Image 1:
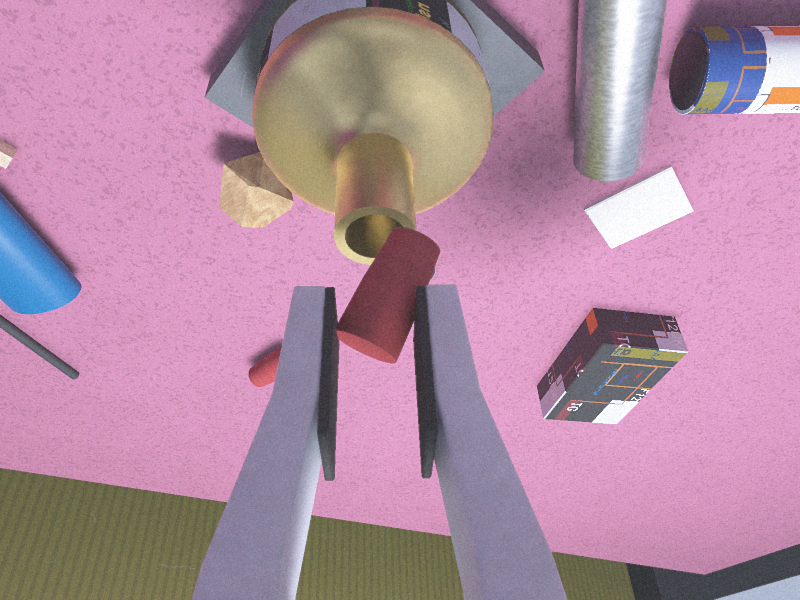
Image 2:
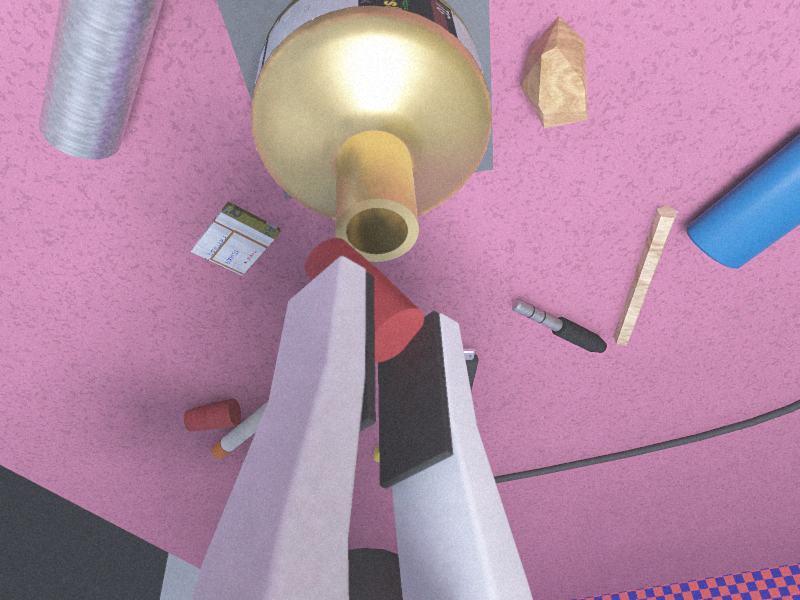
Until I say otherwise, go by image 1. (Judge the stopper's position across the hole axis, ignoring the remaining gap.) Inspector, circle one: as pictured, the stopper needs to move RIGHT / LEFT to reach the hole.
Left
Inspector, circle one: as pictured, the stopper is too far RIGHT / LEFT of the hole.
Right
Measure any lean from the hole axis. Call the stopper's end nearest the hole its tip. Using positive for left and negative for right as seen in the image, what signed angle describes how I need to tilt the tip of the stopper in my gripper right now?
26.9°
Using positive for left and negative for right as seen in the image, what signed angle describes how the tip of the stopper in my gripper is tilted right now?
-26.9°
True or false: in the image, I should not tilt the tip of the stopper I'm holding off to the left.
False
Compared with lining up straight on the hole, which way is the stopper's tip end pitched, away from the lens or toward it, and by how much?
Toward the lens, 20.6°
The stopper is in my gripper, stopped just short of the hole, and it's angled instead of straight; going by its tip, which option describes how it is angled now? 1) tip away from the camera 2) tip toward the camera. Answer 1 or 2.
2
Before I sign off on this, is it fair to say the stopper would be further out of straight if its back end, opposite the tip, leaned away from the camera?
Yes
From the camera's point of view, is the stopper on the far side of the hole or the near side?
The near side
